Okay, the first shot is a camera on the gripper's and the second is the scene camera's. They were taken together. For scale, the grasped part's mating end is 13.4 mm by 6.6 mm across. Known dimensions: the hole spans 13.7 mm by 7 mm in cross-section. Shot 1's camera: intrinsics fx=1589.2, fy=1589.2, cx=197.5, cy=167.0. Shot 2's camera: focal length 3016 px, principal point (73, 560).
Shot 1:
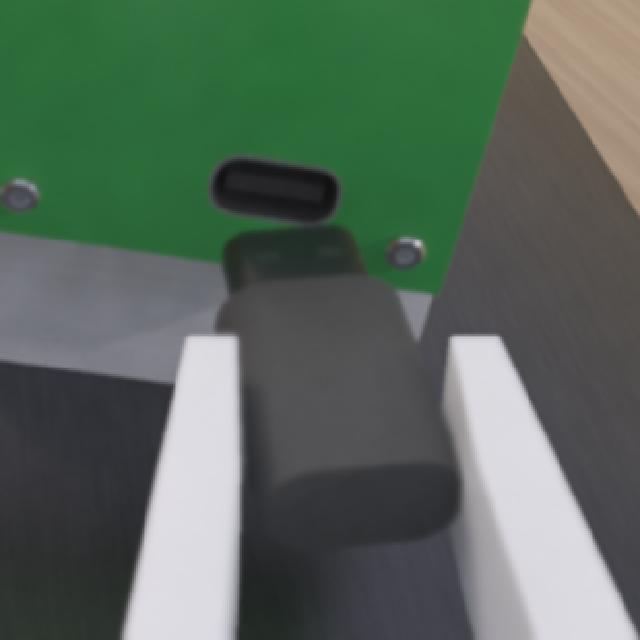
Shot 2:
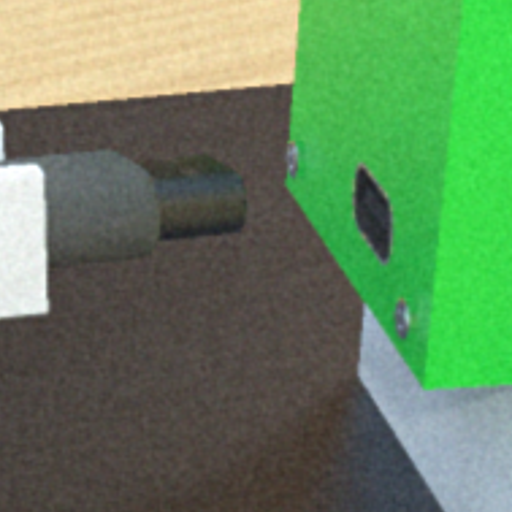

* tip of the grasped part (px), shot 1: (288, 253)
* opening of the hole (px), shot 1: (275, 191)
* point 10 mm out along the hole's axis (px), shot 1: (279, 242)
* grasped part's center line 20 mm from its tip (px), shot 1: (328, 384)
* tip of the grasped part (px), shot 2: (222, 193)
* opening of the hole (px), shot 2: (373, 213)
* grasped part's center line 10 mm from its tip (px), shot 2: (133, 202)
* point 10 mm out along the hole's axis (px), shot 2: (282, 218)
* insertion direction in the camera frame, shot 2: [0.98, -0.07, 0.19]
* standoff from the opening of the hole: 16.6 mm
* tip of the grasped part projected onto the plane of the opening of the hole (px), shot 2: (375, 185)
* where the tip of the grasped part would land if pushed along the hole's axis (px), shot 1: (280, 166)
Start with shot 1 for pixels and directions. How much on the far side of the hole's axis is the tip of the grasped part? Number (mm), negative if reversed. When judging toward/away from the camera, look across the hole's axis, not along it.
-3.1
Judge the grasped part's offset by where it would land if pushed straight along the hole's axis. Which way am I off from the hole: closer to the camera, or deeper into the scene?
Closer to the camera.
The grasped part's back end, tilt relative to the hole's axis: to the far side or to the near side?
far side
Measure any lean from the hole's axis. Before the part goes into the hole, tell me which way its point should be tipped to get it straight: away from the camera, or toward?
Away
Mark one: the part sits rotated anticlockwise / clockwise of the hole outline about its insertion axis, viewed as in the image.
anticlockwise
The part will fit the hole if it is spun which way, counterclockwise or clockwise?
clockwise
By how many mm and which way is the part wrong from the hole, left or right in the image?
0.8 mm right
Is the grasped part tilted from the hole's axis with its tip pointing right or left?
left
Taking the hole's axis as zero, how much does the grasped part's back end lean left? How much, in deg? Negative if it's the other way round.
-7
